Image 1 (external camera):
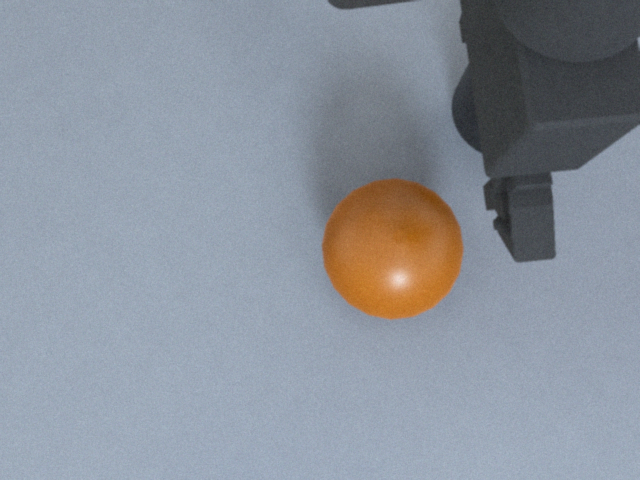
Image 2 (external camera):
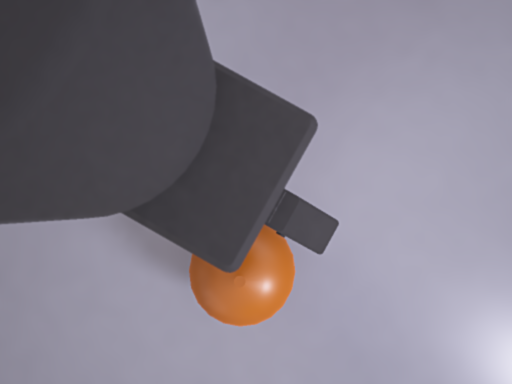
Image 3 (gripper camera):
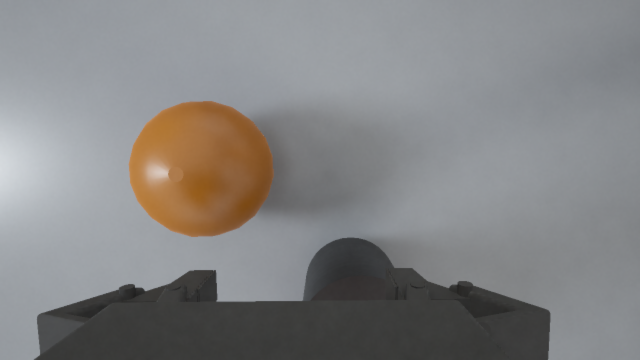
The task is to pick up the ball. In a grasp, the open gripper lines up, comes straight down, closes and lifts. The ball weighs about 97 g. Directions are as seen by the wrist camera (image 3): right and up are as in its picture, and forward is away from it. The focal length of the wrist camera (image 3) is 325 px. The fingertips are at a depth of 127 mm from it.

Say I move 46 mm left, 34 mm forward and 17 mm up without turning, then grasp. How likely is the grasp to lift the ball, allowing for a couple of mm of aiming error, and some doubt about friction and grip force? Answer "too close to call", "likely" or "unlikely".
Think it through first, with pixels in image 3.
Open fingertips: [145, 229] and [277, 227]
Their height above the table: 40 mm
Way in: clear.
The fingers overlap it by 18 mm from their tips.
They only catch its edge, so the first finger pushes it aside.
Answer: unlikely
